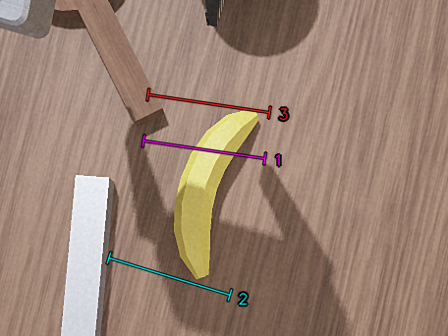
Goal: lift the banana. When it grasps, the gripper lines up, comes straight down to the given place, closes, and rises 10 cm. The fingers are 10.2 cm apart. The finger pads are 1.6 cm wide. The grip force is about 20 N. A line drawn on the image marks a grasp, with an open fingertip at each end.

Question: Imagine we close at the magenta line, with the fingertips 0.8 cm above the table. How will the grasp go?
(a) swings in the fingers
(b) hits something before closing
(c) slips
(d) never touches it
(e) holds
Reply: e
